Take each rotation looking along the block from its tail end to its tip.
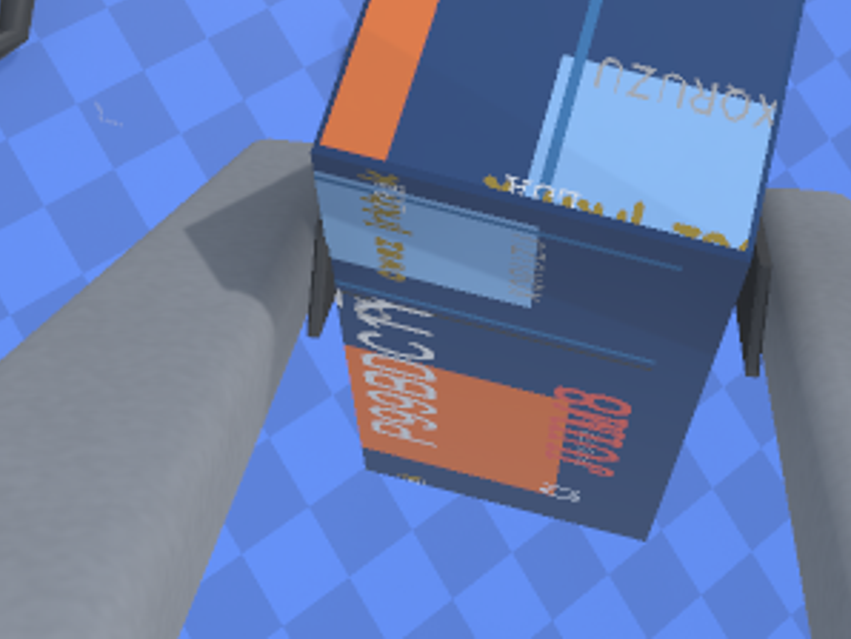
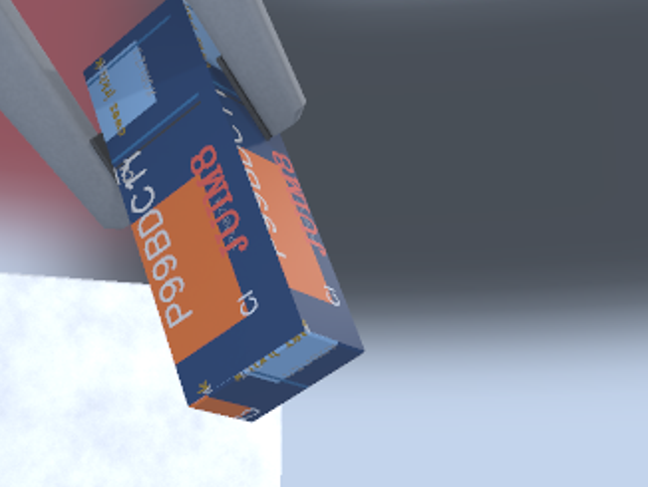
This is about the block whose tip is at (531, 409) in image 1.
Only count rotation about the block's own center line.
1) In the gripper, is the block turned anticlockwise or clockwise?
Clockwise
